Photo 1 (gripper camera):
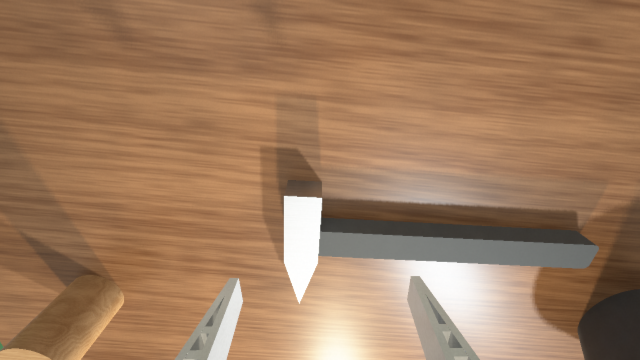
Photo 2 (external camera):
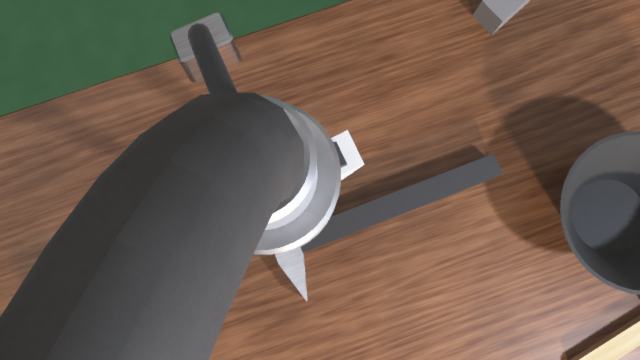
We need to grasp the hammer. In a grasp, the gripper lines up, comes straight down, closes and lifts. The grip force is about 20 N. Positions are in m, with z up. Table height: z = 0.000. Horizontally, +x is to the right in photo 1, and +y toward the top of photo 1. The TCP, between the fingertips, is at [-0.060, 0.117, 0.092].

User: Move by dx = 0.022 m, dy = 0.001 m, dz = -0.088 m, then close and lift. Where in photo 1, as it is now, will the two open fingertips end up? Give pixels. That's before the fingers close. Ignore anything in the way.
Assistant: [302, 193] and [405, 192]

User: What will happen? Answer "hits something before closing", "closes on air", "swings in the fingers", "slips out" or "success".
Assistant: hits something before closing

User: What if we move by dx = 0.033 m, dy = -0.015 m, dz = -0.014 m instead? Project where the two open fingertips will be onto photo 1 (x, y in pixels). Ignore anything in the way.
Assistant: [317, 290] and [463, 288]
